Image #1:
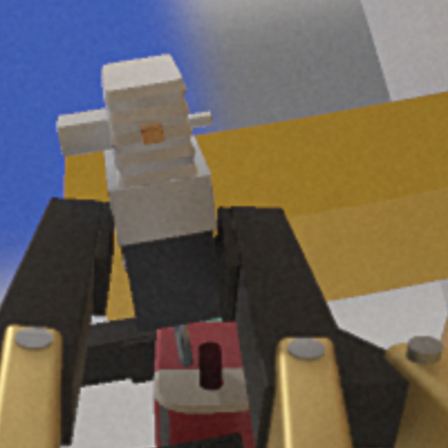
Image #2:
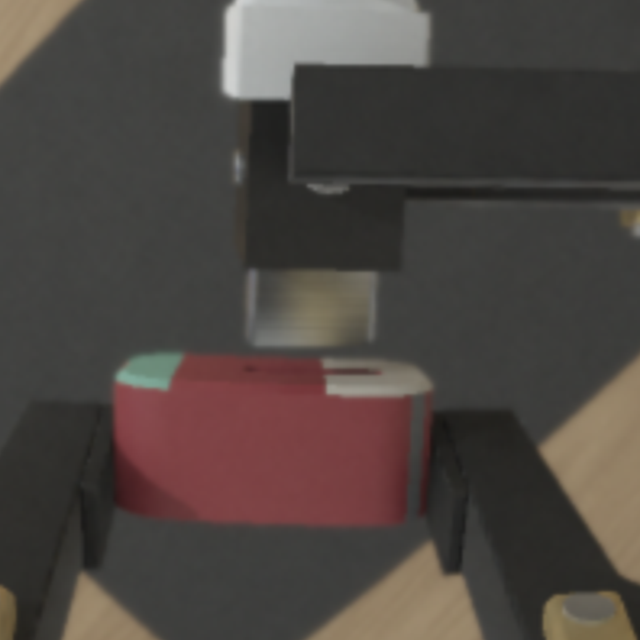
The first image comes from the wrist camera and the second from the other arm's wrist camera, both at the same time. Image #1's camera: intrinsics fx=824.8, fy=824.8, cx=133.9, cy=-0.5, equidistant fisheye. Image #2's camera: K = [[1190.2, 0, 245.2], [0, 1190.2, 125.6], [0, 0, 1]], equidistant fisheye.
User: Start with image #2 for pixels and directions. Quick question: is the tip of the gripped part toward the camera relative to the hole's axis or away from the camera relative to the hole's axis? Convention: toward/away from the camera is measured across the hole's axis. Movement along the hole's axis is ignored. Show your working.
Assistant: Image #2: tip at [309, 343], hole at [313, 370]
Image #1: tip at [183, 346], hole at [210, 365]
Let g be the gap along the axis, d the offset away from image #2's camera, and s the offset to the right in image #2
s ≈ -0.6 mm
In image #2 it looks 3.1 mm out along the axis: 0.99 g + 0.16 d = 3.1
In image #1 it looks -5.1 mm across the axis (right is positive): 1.0 d = -5.1
Solving: g = 4.0 mm, d = -5.1 mm
Answer: Toward
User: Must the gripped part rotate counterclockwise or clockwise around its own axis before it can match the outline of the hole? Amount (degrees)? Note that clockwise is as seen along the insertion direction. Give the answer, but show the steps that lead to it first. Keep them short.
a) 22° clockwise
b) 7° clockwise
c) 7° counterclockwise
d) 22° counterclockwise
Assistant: Across its tip, its midline runs from [250, 343] to [368, 344]
Matched to the hole, that would run from [249, 341] to [369, 345]
So it's rolled about 7° counterclockwise
Answer: b
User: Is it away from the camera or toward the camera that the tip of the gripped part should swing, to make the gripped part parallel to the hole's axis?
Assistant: Toward
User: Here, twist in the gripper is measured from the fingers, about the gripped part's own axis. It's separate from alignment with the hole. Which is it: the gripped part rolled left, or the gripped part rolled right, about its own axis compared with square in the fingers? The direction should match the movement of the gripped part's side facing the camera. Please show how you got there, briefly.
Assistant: Across its tip, its midline runs from [250, 343] to [368, 344]
Square in the fingers, that would run from [249, 341] to [368, 345]
So it's rolled about 6° right
Answer: Right
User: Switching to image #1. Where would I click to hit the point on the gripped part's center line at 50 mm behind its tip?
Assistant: [143, 94]
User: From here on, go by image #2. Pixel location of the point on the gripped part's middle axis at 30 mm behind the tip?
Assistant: [321, 81]
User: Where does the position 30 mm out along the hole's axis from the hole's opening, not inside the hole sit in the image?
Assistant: [321, 118]
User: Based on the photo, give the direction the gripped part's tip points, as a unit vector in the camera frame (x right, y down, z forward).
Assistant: [-0.04, 1.00, 0.07]
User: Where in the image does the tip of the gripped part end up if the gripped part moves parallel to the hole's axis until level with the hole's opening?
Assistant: [308, 377]
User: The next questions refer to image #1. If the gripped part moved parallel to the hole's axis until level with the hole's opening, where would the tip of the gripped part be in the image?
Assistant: [183, 363]
